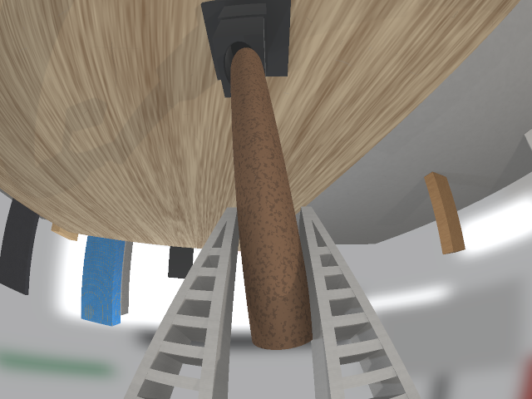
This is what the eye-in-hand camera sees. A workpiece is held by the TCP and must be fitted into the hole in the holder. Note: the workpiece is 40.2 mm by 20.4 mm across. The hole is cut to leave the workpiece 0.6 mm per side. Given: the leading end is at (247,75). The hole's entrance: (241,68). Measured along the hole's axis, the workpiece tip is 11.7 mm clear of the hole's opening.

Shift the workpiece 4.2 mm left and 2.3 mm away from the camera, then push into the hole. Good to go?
Not yet. Tilt the workpiece's tail end 6 degrees left and 3 degrees away from the camera, pivoting on its leading end. Then make that move, and slide it straight in.
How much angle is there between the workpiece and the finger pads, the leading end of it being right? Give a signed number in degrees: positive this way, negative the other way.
-7
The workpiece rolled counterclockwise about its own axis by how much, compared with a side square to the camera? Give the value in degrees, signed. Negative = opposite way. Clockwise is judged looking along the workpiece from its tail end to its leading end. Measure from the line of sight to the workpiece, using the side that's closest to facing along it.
-2
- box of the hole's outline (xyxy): [224, 42, 258, 91]
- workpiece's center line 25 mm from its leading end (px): (250,98)
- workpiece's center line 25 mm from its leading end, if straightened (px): (245,100)
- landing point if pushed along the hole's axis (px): (248,66)
